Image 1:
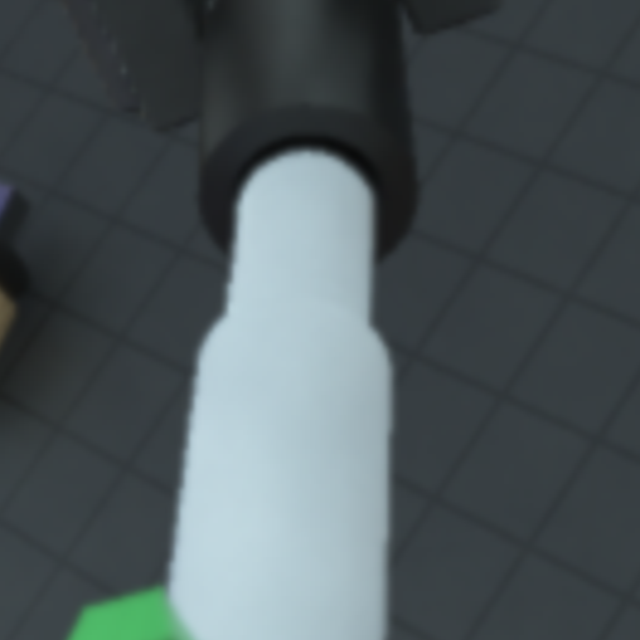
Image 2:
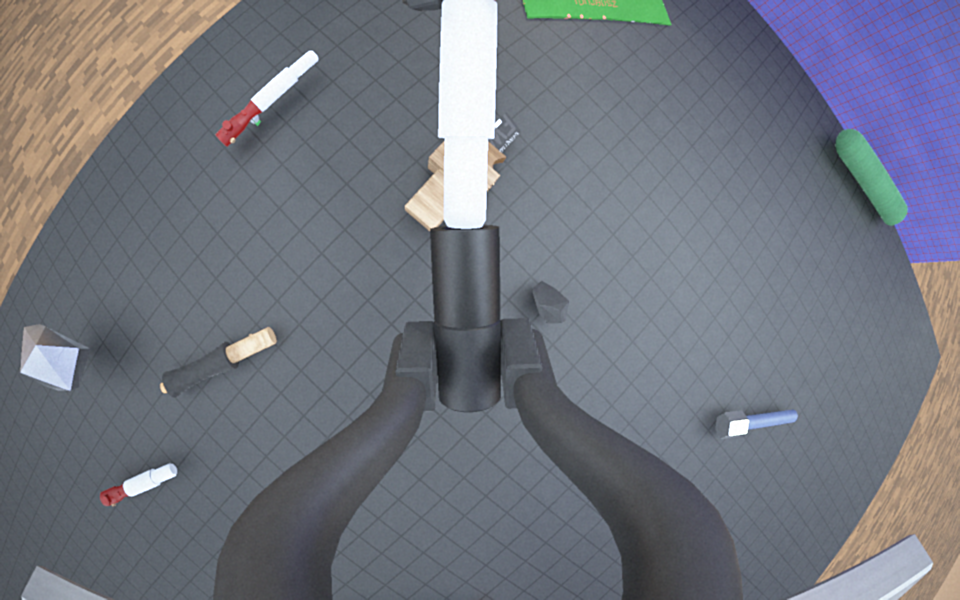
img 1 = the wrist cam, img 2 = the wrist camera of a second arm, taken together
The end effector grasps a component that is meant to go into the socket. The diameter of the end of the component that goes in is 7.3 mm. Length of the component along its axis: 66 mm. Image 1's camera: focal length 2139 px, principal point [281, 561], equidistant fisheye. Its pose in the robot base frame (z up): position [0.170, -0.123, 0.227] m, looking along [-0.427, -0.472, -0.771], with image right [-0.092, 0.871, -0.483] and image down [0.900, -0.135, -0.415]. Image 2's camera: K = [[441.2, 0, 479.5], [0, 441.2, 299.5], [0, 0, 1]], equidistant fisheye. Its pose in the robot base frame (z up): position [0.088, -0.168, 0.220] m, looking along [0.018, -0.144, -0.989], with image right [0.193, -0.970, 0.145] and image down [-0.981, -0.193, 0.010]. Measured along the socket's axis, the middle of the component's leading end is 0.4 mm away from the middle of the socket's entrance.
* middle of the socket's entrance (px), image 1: [308, 196]
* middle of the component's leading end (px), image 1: [307, 199]
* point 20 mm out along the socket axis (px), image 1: [316, 436]
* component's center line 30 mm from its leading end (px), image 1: [279, 571]
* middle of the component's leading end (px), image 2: [464, 225]
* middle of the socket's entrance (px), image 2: [464, 227]
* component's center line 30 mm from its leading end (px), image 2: [468, 57]
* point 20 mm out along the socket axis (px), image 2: [462, 115]
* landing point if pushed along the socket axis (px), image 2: [464, 227]
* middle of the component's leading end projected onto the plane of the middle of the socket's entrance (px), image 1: [307, 195]
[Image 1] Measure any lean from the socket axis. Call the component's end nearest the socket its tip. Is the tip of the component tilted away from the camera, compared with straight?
Yes
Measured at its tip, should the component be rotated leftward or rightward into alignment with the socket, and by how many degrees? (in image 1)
Leftward, 3.5°
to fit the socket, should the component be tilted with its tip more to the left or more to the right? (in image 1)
left
